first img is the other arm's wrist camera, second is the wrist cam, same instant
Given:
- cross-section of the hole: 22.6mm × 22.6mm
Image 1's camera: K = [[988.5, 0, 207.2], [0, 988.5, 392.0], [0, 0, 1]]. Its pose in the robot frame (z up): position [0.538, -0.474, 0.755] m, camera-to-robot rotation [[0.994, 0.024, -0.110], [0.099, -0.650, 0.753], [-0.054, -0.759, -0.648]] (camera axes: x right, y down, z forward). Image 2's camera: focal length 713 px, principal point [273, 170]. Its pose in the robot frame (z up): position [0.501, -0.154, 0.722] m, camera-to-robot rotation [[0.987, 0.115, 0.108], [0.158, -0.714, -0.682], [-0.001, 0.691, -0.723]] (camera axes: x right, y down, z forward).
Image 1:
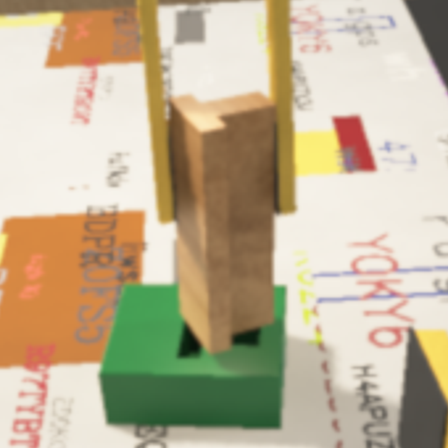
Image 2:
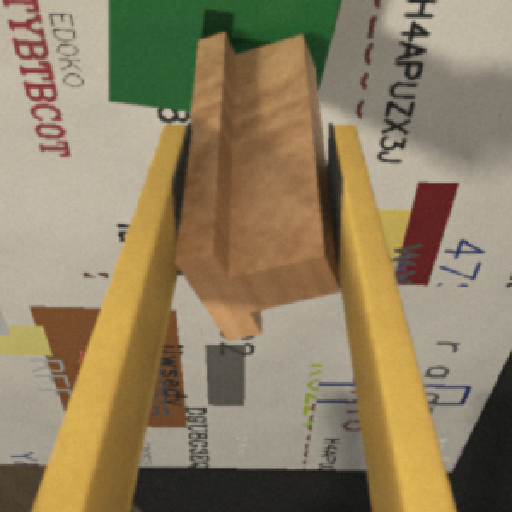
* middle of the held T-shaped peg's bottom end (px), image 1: [231, 323]
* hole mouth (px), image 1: [220, 334]
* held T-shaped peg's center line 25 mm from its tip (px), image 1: [229, 246]
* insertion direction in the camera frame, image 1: [0.05, 0.76, 0.65]
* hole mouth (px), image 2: [248, 58]
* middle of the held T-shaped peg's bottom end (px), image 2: [262, 65]
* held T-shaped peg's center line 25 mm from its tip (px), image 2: [263, 135]
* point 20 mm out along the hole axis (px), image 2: [246, 112]
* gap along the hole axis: 3.4 mm
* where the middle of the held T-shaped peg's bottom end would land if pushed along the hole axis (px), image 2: [262, 57]
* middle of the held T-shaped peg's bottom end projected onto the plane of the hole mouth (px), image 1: [231, 333]
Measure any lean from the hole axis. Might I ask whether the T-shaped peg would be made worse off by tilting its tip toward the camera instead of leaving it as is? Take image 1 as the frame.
Yes
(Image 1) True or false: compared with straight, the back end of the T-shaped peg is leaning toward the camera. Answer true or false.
false
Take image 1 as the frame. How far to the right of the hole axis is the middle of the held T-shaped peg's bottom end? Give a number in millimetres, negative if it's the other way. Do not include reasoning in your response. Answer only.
3.2
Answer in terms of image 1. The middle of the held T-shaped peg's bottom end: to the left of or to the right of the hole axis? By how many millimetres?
right, 3.2 mm
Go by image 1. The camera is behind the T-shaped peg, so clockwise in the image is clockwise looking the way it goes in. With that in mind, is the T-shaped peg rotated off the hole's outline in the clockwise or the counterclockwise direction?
It's rotated off in the counterclockwise direction.
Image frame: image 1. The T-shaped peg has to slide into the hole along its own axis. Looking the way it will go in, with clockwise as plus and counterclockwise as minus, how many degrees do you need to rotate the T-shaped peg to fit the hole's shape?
+28°
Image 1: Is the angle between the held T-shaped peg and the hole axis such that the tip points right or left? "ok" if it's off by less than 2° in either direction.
ok
